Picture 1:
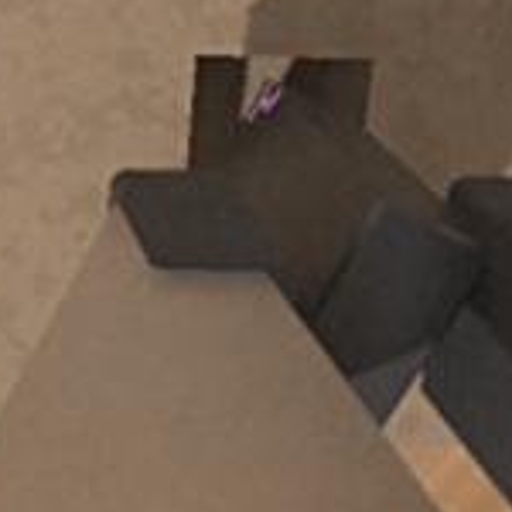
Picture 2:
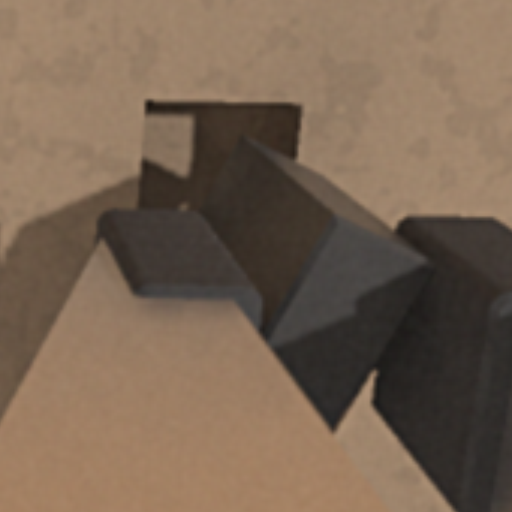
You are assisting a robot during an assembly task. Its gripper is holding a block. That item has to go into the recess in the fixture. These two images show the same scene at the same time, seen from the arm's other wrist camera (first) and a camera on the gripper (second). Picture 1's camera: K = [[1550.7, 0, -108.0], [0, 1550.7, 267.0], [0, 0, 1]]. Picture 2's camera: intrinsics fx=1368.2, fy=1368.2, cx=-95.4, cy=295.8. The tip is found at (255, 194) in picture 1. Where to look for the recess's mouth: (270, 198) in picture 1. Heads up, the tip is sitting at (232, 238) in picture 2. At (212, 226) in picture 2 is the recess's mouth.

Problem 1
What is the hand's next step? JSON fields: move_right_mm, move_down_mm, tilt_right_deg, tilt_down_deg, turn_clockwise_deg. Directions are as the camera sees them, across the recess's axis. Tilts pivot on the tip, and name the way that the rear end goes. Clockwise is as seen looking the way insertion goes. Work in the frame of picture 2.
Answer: {"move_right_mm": -1.8, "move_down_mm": -0.8, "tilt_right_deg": 1, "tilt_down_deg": 2, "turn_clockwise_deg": -25}
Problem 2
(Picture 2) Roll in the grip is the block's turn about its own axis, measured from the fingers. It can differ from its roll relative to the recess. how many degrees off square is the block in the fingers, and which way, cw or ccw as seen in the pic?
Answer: 25° cw
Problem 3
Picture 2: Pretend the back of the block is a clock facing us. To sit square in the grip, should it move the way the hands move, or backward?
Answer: It should move backward, 25°.
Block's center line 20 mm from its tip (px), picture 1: (309, 269)
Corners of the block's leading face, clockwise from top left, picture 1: (268, 84), (349, 124), (243, 299), (165, 262)
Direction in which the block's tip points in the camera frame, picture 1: [0.00, -0.35, 0.94]
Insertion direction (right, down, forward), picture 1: [0.01, -0.32, 0.95]
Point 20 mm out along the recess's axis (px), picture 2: (255, 285)
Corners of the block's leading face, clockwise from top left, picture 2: (242, 140), (314, 176), (222, 333), (152, 299)
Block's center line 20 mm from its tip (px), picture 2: (276, 293)
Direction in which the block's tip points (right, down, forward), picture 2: [0.03, -0.29, 0.96]
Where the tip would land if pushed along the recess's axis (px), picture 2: (228, 234)
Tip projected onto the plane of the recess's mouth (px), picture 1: (252, 189)
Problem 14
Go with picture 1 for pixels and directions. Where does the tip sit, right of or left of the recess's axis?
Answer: Left
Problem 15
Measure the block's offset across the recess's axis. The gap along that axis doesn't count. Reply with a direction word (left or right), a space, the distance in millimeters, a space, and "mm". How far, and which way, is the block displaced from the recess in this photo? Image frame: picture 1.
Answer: left 2 mm
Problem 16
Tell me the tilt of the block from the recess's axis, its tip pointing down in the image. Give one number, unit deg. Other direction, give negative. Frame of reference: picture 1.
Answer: -2
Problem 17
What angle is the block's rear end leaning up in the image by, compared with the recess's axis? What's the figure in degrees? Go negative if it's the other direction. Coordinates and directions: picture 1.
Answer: -2
